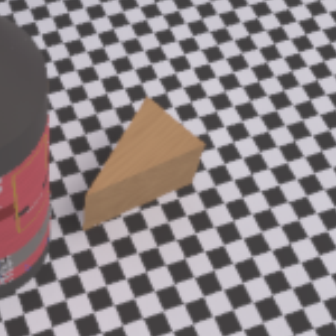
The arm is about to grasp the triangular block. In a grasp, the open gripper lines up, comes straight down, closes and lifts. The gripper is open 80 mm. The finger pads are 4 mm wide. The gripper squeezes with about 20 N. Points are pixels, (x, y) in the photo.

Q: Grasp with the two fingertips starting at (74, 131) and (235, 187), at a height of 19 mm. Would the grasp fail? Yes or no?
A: No
